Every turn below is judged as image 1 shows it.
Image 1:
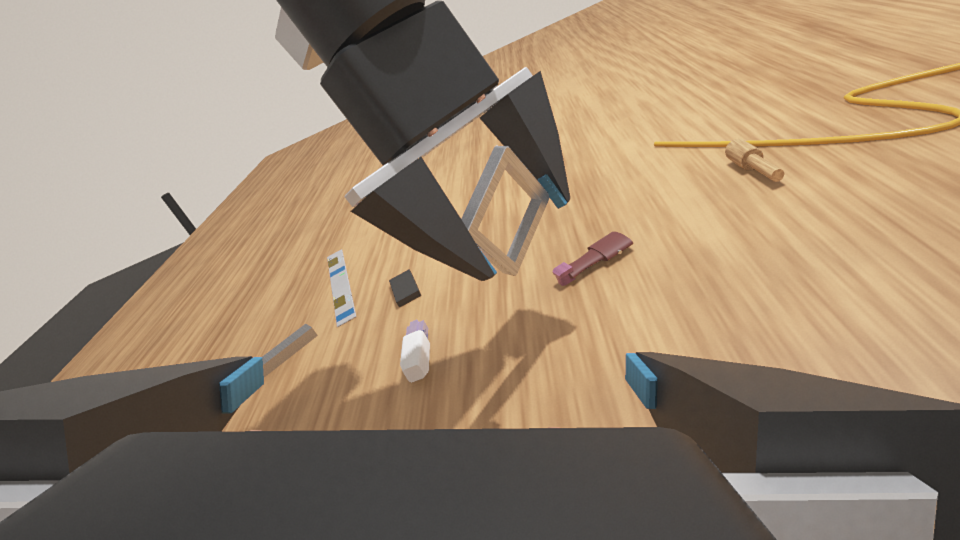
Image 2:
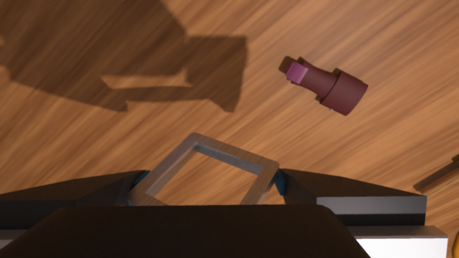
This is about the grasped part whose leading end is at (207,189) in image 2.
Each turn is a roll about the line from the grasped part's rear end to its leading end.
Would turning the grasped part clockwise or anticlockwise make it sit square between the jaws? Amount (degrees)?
Clockwise, 30°
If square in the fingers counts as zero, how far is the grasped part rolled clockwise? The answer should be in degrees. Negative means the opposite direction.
-30
